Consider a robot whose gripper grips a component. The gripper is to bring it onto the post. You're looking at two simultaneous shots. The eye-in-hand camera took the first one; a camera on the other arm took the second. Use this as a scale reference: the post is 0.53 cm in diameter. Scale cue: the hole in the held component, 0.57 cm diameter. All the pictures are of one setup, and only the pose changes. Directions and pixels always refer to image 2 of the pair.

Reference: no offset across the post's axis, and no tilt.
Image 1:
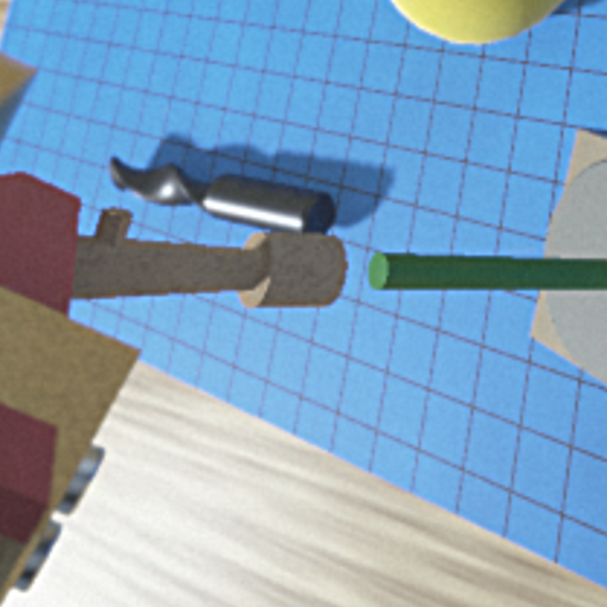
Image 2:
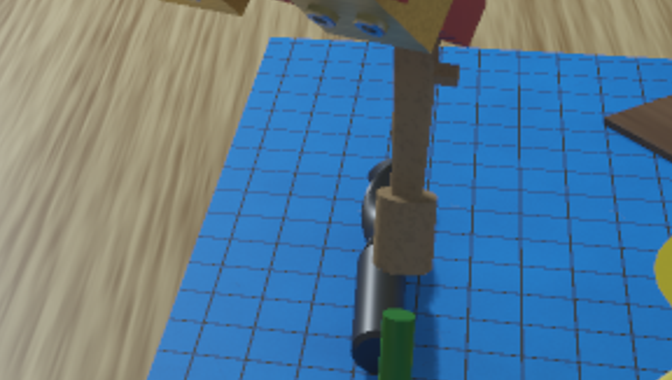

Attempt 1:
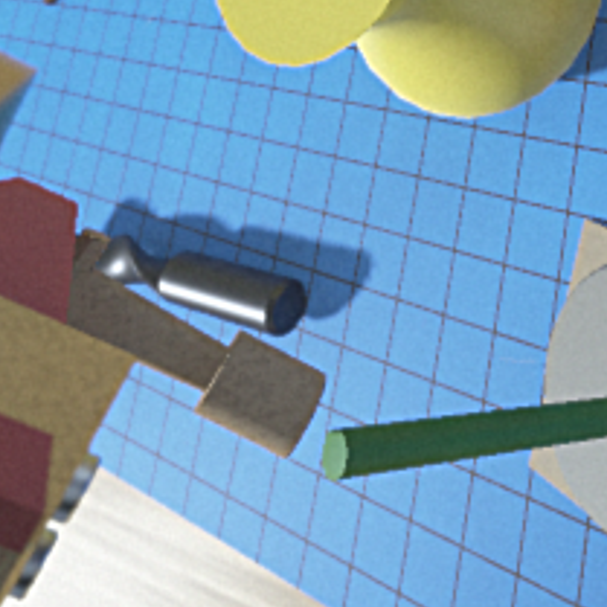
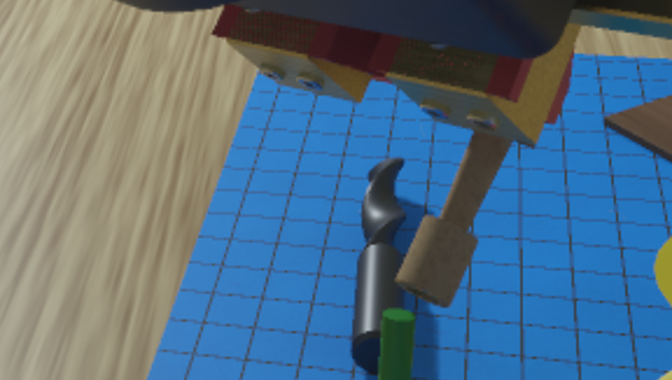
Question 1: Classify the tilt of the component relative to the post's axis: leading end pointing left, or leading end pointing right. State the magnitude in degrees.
left, 20 degrees
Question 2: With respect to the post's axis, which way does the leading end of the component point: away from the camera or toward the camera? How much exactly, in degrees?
toward, 29 degrees
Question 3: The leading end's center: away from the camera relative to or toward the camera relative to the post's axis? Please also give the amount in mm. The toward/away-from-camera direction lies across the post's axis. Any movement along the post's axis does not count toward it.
away, 3.1 mm
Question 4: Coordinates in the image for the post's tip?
(399, 314)
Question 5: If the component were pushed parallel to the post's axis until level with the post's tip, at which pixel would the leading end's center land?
(420, 310)

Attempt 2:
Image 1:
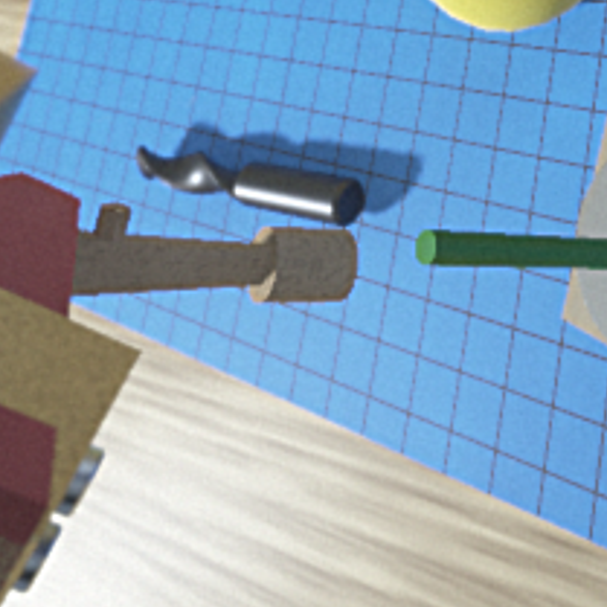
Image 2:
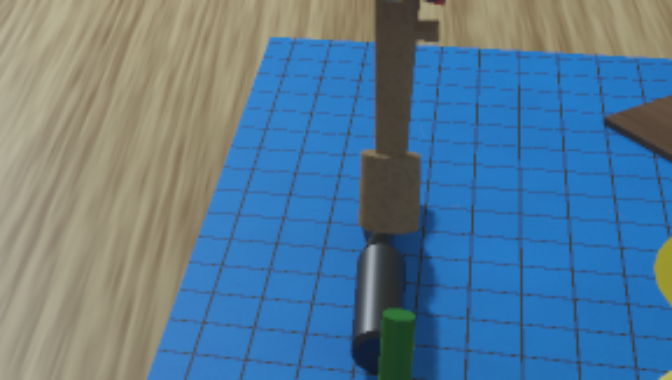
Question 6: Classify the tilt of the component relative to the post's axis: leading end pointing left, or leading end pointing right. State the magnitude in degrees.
right, 2 degrees
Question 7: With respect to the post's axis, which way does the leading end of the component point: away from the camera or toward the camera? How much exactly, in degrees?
toward, 5 degrees
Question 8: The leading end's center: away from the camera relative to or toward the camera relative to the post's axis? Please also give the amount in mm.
toward, 0.8 mm
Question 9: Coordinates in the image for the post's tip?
(399, 314)
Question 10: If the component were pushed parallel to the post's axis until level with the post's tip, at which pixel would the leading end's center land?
(382, 314)

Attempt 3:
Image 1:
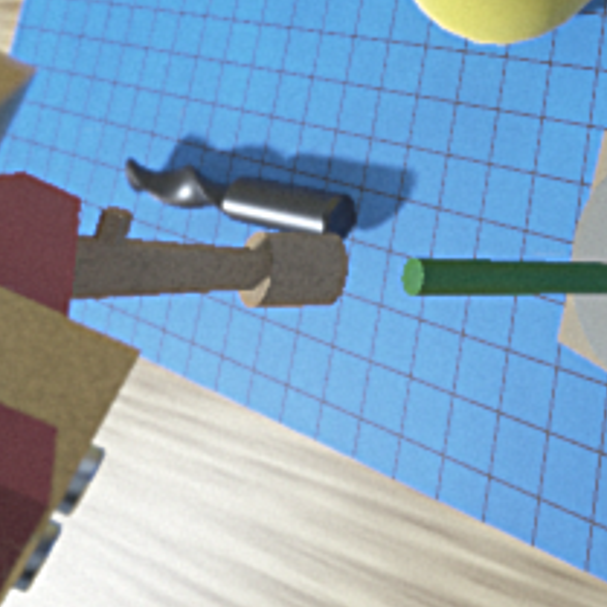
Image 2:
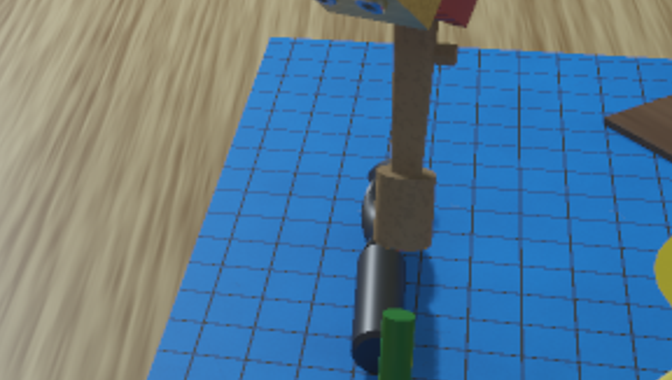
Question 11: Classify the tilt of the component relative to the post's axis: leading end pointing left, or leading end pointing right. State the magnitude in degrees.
0 degrees
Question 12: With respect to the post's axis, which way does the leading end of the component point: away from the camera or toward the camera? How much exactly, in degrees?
0 degrees
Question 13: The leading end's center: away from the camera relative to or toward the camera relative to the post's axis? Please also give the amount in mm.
away, 5.6 mm
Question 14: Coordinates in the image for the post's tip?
(399, 314)
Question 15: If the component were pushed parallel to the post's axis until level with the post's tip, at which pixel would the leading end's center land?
(398, 302)
